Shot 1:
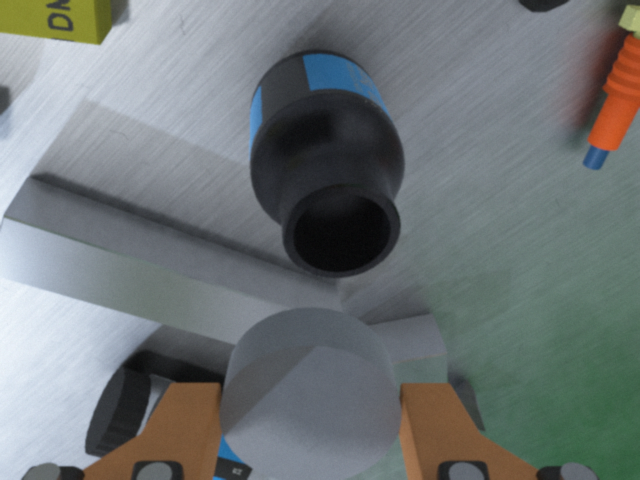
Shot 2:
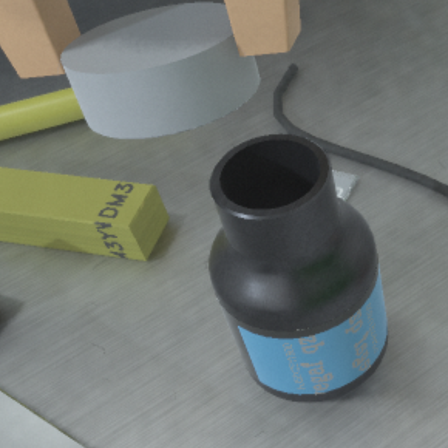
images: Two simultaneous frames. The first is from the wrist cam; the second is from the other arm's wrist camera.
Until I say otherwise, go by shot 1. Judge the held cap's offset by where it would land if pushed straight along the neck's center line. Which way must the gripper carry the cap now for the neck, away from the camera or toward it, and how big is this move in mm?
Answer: Toward the camera, 9.9 mm.

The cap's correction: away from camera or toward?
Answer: Toward the camera.

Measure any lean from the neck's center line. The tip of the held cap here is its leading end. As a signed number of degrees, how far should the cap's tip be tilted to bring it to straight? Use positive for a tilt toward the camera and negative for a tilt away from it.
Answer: +14°

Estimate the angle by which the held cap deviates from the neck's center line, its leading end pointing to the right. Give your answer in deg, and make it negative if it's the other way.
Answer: 3

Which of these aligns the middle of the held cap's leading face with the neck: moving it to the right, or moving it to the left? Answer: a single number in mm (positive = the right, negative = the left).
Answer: 11.2
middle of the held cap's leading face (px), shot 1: (310, 375)
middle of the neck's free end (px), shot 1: (342, 235)
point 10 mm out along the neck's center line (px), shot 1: (348, 264)
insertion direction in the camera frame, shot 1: [-0.09, -0.62, 0.78]
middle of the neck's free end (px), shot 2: (270, 173)
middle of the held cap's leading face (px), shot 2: (174, 98)
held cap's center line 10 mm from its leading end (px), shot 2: (156, 44)
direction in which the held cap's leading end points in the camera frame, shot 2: [0.13, 0.77, 0.63]
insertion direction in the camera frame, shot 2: [0.06, 0.60, 0.79]
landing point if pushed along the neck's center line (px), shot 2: (215, 210)
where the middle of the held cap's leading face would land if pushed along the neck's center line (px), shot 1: (299, 275)
